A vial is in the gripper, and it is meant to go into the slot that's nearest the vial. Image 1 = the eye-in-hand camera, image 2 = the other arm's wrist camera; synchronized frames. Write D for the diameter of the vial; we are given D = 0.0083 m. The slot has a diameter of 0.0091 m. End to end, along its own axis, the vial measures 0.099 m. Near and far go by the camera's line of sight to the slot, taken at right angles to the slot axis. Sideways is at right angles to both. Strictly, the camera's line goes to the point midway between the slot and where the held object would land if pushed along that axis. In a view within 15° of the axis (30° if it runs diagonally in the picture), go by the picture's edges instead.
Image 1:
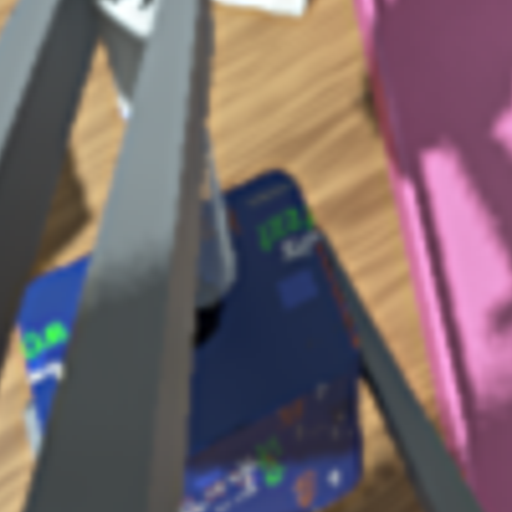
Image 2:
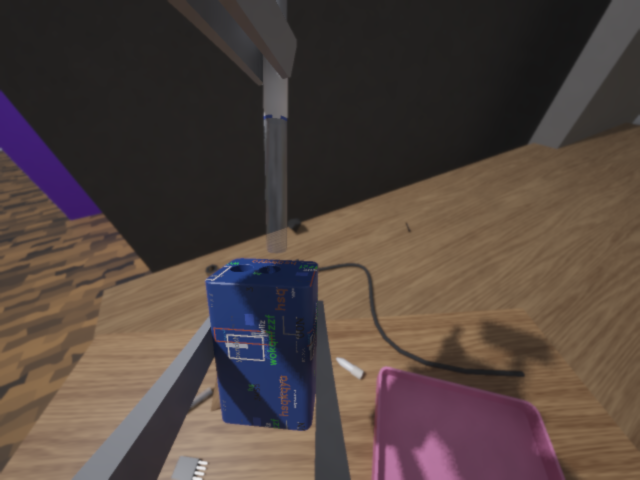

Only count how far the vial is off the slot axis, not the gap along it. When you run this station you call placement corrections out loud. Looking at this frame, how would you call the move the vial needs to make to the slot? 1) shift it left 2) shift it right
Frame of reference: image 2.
1
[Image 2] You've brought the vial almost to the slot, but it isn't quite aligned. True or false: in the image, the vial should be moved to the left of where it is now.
True
